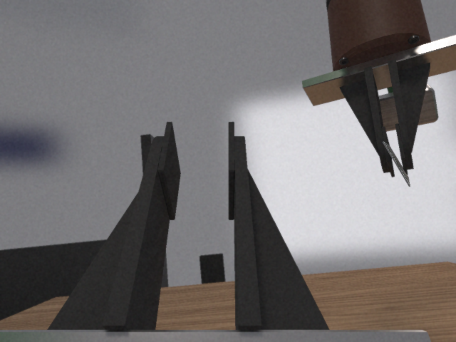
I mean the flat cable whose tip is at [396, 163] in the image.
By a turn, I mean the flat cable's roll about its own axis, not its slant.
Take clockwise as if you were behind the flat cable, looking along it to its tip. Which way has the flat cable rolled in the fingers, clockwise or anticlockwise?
clockwise
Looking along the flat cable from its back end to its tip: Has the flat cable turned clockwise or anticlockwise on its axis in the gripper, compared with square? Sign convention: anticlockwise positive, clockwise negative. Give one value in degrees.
-19
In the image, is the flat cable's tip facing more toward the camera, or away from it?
toward
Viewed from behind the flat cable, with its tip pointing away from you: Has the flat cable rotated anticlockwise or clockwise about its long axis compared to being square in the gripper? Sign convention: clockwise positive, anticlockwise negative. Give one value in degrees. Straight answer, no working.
19
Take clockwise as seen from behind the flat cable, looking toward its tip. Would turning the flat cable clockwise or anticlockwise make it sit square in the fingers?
anticlockwise
